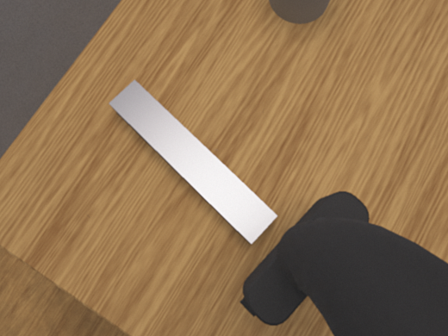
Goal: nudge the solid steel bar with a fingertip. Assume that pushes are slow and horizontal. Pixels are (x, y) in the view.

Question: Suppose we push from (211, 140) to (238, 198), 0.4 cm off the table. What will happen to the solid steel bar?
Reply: It slides, and turns clockwise by about 10° (seen from above).
